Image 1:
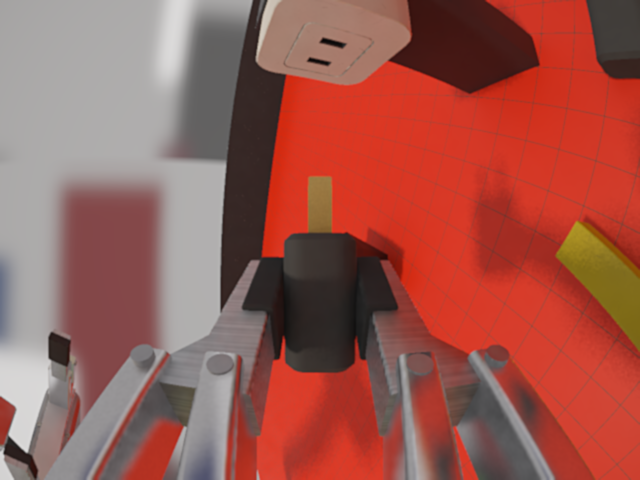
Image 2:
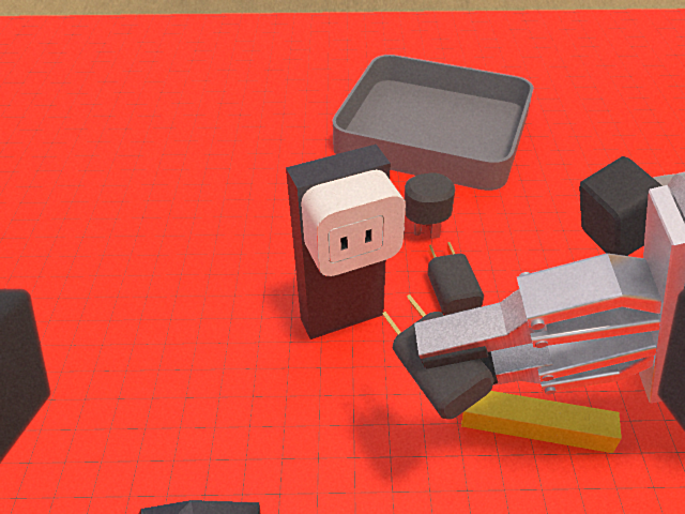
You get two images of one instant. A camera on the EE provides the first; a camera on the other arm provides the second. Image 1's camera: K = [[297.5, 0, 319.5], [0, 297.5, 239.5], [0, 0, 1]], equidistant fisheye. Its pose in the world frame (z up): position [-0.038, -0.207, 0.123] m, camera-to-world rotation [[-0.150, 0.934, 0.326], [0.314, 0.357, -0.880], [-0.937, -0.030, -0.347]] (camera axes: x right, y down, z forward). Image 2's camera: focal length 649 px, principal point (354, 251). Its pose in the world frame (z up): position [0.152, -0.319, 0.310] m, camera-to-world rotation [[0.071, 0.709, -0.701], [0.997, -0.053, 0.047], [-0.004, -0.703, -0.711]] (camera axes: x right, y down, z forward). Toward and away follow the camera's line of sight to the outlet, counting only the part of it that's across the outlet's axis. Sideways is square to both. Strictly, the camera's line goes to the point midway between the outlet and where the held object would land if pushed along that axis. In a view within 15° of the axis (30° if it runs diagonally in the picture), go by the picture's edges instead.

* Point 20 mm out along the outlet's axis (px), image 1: (323, 104)
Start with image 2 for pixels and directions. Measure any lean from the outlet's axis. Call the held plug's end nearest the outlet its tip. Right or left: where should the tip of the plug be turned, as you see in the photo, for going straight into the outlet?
right
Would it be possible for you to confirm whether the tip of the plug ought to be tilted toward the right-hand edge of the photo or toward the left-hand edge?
It ought to be tilted toward the right-hand edge.
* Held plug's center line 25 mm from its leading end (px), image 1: (319, 268)
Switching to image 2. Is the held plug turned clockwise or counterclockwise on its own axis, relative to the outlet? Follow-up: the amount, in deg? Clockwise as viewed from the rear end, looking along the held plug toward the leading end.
20 degrees counterclockwise
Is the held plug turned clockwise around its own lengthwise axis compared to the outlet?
No
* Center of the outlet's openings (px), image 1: (325, 52)
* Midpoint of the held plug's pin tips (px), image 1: (319, 182)
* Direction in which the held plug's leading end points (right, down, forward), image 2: [-0.48, -0.62, 0.61]
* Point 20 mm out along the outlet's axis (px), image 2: (373, 267)
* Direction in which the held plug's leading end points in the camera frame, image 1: [0.00, -1.00, 0.07]
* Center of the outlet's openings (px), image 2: (356, 239)
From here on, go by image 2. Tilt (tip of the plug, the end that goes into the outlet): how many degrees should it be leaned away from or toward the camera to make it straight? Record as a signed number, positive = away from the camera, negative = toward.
2°
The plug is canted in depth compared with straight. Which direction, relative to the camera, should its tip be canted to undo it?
Away from the camera
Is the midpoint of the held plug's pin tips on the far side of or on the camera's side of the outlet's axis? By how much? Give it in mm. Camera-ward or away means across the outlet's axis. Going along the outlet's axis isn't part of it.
0.1 mm to the camera's side
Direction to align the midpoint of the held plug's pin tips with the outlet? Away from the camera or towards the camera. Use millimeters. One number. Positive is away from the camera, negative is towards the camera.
0.1
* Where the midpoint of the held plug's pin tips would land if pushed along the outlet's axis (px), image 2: (356, 239)
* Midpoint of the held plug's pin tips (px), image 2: (397, 306)
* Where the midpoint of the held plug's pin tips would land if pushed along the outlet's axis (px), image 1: (325, 52)
